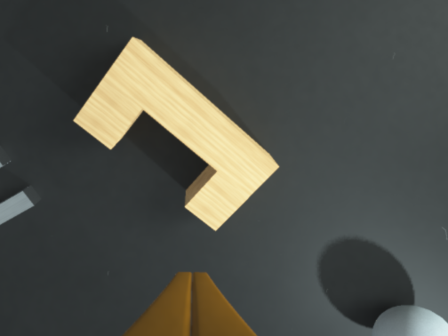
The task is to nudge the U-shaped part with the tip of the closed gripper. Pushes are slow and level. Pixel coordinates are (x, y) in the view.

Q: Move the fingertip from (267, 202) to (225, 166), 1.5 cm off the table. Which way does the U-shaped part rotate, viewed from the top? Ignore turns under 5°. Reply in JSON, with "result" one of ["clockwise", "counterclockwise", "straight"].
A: {"result": "straight"}
